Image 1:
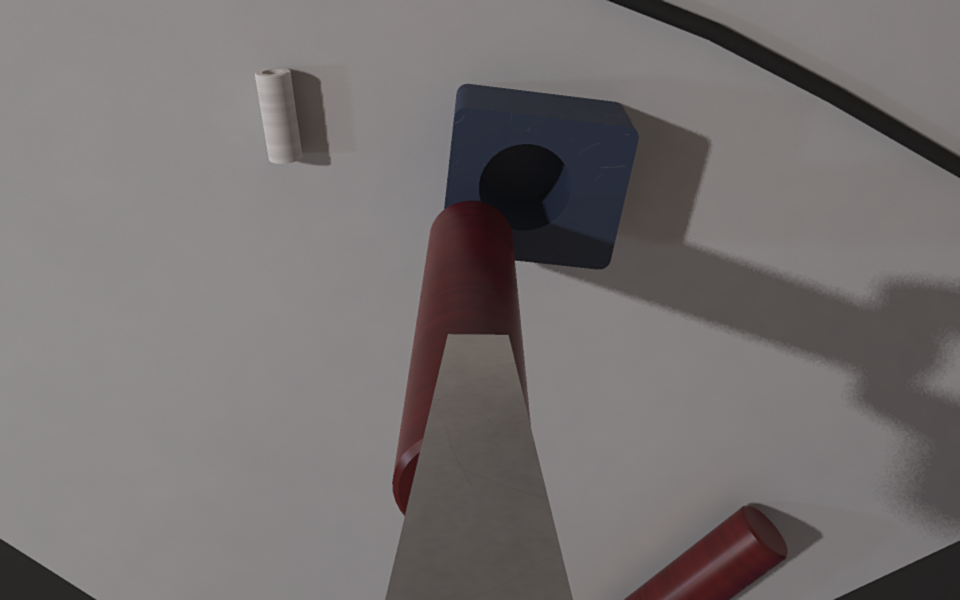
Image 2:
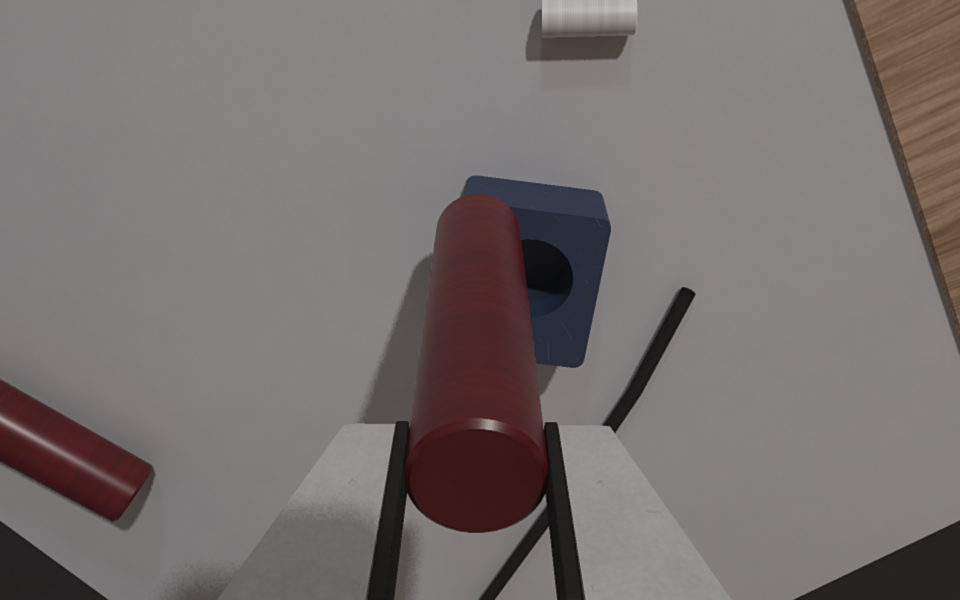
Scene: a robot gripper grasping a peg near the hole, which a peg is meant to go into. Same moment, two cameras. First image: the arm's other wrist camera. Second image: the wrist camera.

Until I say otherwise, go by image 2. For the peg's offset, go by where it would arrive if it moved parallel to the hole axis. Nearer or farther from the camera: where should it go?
farther
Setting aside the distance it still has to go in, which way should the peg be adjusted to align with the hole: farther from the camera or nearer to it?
Farther
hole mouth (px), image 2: (529, 279)
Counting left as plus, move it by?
-12 mm
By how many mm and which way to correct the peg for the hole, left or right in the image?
12 mm right
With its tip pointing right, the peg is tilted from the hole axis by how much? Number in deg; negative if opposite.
-2.9
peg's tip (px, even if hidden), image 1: (471, 238)
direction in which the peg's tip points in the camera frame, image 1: [0.00, -0.45, 0.89]
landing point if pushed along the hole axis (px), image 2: (478, 231)
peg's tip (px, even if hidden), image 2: (477, 232)
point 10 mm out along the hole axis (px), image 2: (529, 299)
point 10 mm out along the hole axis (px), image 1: (527, 206)
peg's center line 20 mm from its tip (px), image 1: (470, 277)
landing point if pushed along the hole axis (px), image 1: (471, 237)
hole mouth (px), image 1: (524, 188)
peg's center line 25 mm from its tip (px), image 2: (477, 281)
